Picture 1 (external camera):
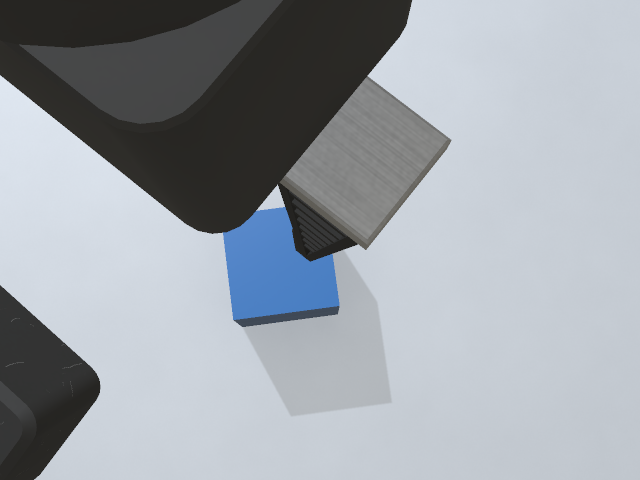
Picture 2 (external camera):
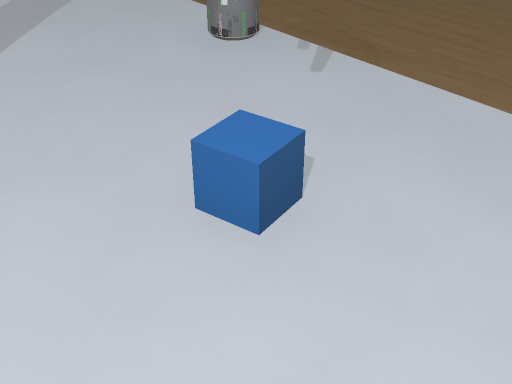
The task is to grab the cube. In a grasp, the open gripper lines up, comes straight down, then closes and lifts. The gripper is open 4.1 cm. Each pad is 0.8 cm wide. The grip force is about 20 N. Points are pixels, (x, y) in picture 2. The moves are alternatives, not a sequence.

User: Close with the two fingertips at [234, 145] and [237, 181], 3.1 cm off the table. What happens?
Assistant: A finger hits the cube on the way in.

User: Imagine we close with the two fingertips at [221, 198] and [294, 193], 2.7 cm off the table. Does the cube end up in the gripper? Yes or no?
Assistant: No
